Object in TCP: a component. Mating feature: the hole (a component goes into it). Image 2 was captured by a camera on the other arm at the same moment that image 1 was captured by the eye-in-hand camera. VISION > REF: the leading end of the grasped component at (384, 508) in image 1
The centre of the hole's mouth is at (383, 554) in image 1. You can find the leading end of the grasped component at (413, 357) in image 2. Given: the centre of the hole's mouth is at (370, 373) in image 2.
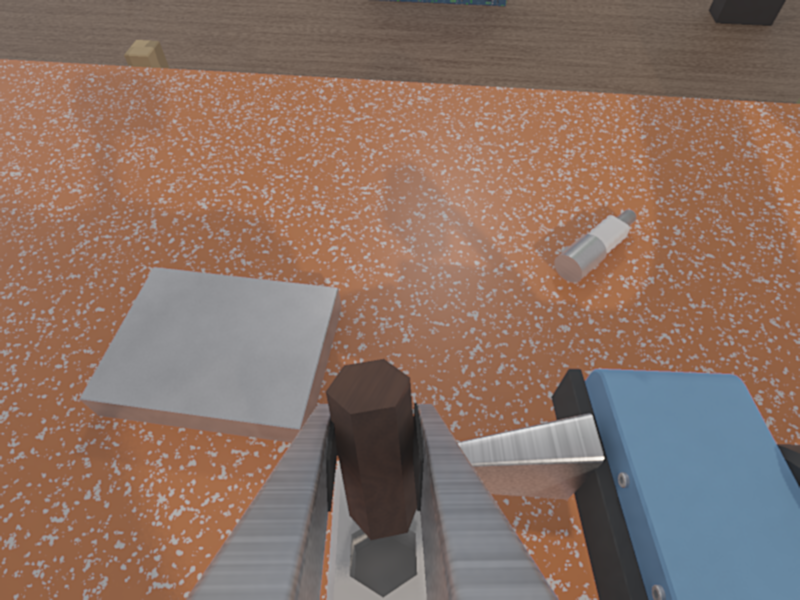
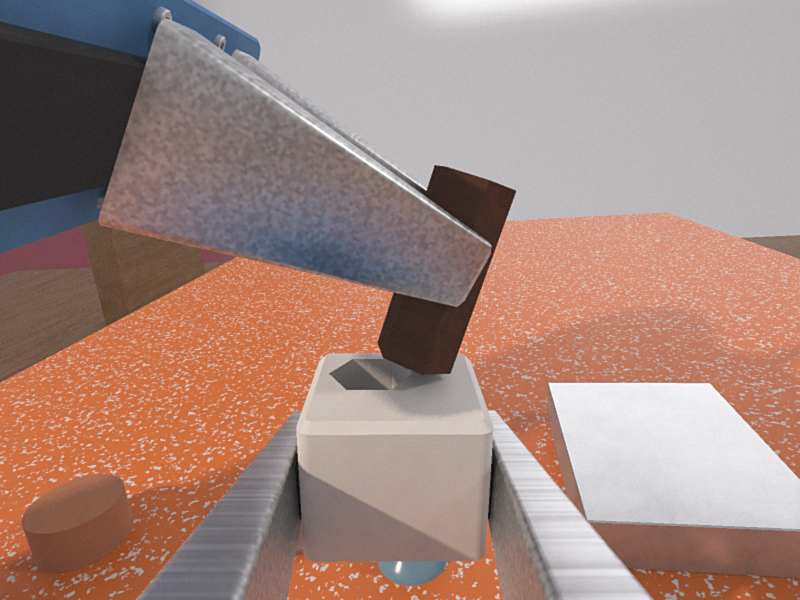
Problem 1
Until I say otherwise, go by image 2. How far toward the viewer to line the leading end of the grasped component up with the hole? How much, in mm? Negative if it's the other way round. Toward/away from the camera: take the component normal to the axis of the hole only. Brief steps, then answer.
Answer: Image 2: leading end at (413, 357), hole at (370, 373)
Image 1: leading end at (384, 508), hole at (383, 554)
Let g be the gap along the axis, d the offset away from image 2's camera, and s the offset to the right in image 2
s ≈ 11.5 mm
In image 2 it looks 3.8 mm out along the axis: 0.91 g + 0.42 d - 0.02 s = 3.8
In image 1 it looks 1.9 mm across the axis (right is positive): -0.99 d + 0.12 s = 1.9
Solving: g = 4.7 mm, d = -0.5 mm
Answer: -0.5
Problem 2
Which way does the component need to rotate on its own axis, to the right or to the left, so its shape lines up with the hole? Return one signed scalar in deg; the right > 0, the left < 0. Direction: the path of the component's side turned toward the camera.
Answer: 20
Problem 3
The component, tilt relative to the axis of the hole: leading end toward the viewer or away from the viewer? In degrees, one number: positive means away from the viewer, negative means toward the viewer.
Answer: -3
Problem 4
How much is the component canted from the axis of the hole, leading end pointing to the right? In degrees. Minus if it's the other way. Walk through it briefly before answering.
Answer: Leading end at (413, 357)
30 mm back along its center line: (449, 251)
If it were straight, that would be at (414, 247)
The difference has a component of 35.5 px to the right
At about 3.94 px/mm, that's 35.5 / 3.94 = 9.0 mm
Its rear end leans asin(9.0 / 30) = 17° that way, so its leading end points to the left
Answer: -17
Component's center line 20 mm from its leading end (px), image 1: (378, 463)
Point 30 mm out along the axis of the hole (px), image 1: (379, 520)
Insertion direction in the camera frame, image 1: [0.01, 0.66, 0.75]
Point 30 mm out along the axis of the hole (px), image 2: (369, 265)
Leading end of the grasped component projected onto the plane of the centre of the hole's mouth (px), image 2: (413, 374)
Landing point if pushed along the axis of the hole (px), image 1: (385, 514)
